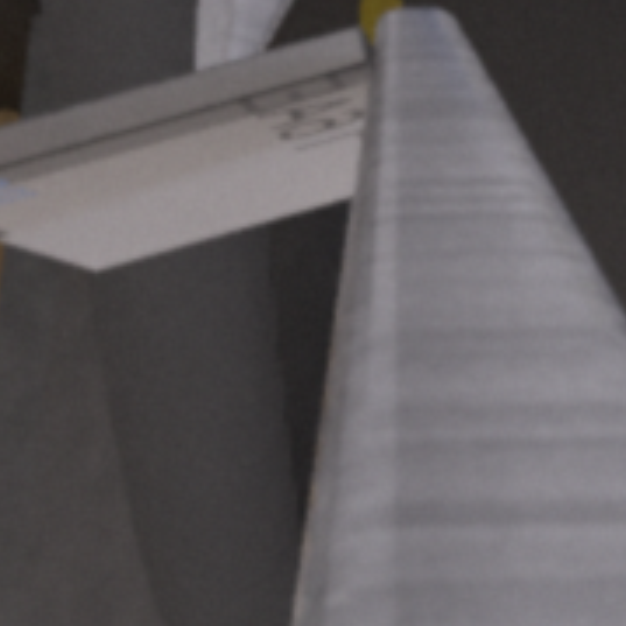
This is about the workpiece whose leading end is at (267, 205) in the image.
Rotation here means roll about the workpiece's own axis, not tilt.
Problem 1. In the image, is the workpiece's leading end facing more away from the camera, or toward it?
Away
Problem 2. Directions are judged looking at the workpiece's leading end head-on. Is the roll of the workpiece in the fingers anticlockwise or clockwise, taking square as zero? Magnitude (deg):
Clockwise, 15°
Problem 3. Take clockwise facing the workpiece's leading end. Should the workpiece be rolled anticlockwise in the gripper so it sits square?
Yes
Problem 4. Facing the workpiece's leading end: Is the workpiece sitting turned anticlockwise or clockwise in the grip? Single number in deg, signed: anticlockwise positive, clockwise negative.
-15
